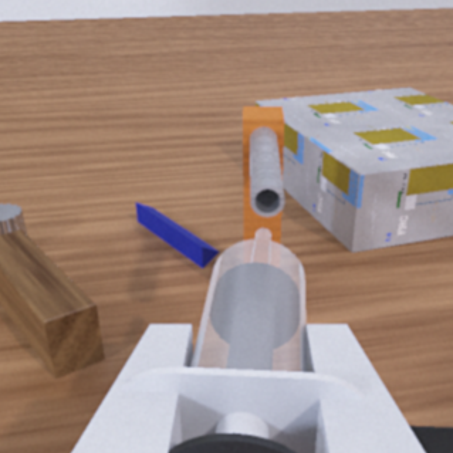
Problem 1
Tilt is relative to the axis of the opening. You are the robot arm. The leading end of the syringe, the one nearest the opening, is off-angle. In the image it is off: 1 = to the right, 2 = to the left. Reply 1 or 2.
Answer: 1

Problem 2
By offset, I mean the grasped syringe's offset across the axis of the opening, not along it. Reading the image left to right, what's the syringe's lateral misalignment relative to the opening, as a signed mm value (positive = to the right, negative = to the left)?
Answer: -1.7 mm

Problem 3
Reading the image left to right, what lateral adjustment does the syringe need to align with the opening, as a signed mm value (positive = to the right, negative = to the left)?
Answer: +1.7 mm

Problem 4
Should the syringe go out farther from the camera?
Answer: No

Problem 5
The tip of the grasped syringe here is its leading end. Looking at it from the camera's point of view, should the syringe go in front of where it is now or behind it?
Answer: front
